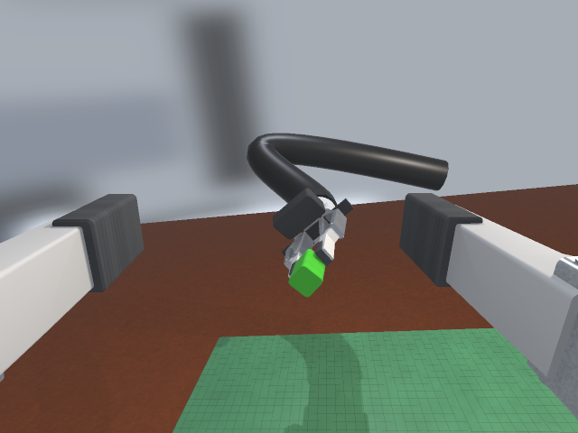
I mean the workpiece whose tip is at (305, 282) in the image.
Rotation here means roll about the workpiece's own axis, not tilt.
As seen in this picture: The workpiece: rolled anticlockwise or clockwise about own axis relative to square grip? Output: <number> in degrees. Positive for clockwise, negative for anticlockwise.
-10
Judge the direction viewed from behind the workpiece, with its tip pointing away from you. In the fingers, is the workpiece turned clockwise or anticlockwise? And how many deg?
Clockwise, 10 deg
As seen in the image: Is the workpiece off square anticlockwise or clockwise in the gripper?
Anticlockwise
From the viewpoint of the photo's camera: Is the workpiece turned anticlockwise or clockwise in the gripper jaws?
Anticlockwise
